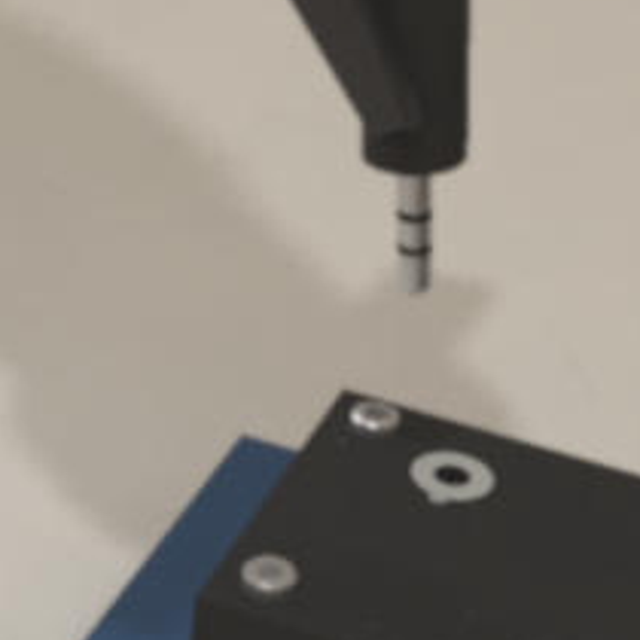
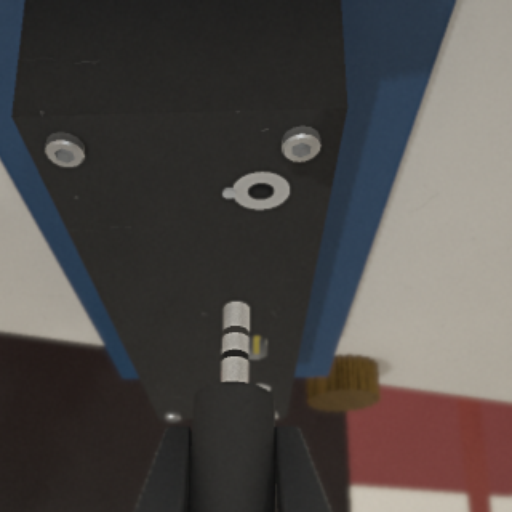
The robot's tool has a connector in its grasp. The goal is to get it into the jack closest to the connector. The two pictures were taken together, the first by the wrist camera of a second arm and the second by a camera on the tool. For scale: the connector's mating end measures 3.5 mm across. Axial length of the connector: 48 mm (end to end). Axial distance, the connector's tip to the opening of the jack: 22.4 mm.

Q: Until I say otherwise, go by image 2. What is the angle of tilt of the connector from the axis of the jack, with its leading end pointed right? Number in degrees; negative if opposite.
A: 1
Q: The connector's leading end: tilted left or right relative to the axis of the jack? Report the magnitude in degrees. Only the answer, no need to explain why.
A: Right, 1°
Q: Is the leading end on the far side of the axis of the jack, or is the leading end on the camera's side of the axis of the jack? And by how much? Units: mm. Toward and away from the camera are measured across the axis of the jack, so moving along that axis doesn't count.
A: Camera's side, 6.3 mm
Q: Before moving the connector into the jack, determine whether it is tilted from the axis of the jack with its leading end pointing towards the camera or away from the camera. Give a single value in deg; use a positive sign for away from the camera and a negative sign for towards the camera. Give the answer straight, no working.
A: 8
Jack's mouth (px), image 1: [452, 475]
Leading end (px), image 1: [415, 288]
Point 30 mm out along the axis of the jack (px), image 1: [498, 220]
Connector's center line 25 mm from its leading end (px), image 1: [414, 39]
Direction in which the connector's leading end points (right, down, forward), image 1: [-0.01, 0.79, 0.61]
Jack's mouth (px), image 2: [261, 191]
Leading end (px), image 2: [236, 306]
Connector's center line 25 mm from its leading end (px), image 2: [231, 484]
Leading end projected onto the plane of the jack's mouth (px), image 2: [236, 163]
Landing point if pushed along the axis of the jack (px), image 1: [385, 476]
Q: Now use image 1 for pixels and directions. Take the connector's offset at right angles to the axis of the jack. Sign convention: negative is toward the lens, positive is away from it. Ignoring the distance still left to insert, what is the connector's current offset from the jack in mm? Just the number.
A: -2.2
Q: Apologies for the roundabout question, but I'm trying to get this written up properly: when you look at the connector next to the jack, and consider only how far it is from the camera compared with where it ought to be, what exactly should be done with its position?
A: Move it farther from the camera
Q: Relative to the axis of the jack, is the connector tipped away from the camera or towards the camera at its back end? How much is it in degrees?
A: 0°
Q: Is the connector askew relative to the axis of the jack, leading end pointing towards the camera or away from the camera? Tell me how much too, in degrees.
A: 0°
